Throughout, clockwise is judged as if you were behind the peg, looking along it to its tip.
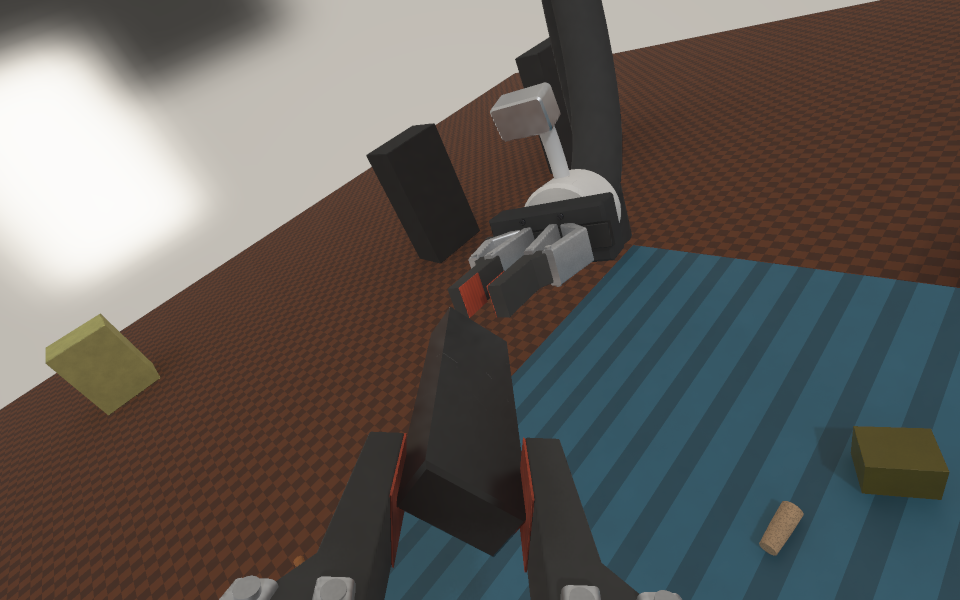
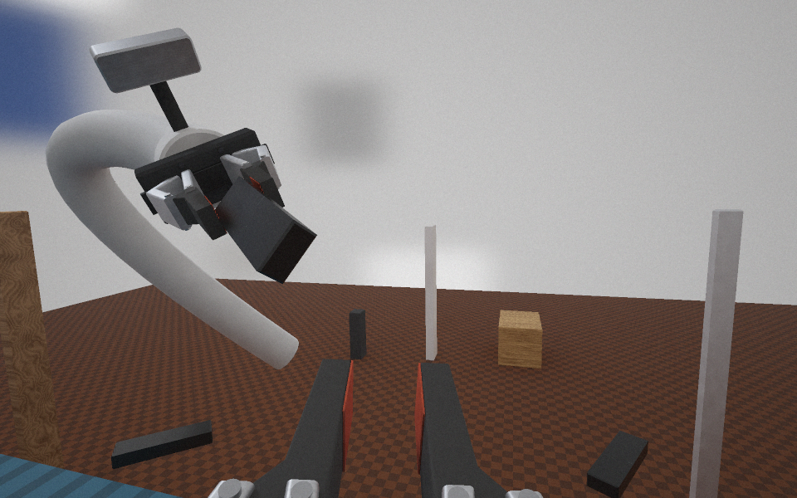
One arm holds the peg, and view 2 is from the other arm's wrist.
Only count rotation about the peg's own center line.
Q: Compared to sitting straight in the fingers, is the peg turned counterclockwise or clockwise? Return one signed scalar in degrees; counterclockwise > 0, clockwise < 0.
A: -31.2
